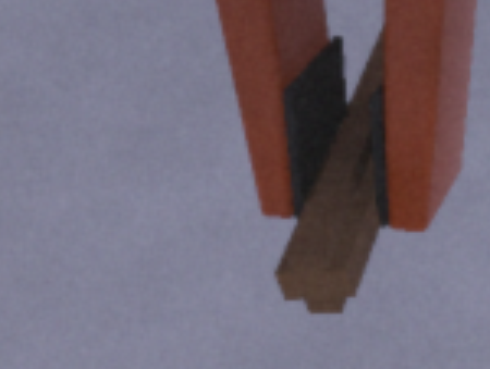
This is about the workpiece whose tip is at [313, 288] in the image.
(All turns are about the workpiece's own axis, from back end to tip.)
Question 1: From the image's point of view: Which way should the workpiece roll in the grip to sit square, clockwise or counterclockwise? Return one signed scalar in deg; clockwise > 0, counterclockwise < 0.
10
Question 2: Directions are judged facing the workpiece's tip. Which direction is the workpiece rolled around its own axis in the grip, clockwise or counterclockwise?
counterclockwise
